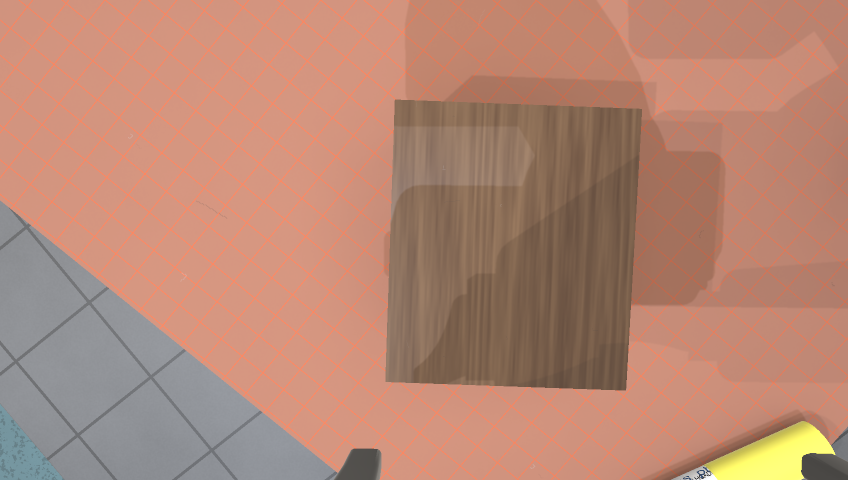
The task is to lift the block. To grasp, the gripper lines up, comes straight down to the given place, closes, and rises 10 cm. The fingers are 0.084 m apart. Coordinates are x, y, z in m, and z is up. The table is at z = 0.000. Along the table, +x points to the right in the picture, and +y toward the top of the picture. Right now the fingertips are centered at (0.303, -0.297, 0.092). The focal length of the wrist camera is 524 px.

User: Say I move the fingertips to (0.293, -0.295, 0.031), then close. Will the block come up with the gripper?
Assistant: No
